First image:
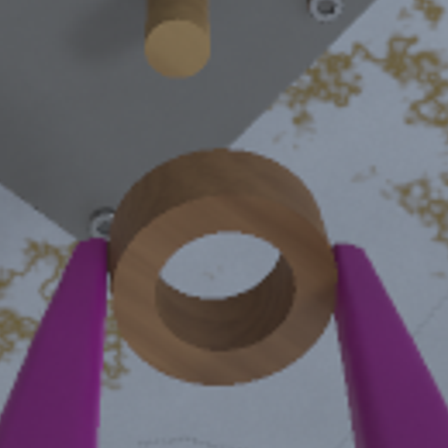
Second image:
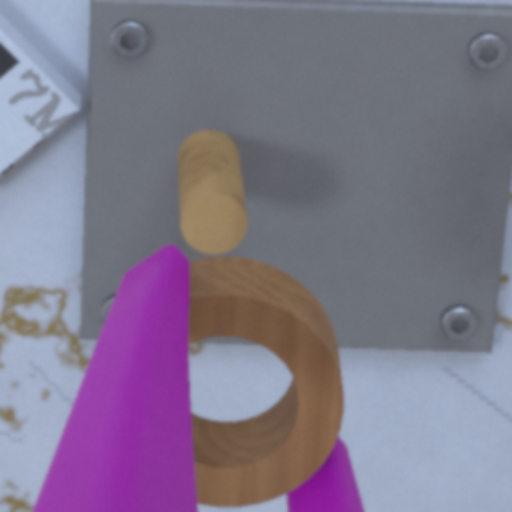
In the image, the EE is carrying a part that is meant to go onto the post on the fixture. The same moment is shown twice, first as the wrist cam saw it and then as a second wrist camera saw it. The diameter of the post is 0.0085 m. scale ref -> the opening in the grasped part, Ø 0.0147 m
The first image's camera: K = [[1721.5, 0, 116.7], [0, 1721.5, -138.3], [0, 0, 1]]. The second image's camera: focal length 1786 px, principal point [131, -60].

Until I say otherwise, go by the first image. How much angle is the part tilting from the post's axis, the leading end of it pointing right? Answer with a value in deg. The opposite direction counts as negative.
-5

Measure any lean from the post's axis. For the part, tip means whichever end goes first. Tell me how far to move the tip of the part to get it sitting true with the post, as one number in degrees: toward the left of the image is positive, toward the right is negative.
-5°

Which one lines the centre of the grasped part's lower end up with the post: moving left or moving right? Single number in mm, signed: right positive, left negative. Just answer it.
-4.0

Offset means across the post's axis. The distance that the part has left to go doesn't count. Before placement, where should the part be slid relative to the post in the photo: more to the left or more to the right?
It should be slid more to the left.

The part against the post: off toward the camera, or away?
away
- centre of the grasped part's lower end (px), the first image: [215, 241]
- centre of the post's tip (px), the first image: [177, 49]
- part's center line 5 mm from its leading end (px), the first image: [220, 268]
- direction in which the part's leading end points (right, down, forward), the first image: [-0.05, -0.37, 0.93]
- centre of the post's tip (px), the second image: [214, 224]
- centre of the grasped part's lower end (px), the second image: [225, 358]
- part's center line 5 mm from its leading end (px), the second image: [225, 382]
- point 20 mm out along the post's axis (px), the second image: [221, 304]
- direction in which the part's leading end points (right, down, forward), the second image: [0.06, -0.25, 0.97]
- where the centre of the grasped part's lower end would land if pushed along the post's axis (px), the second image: [211, 189]
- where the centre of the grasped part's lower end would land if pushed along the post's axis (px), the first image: [208, 67]
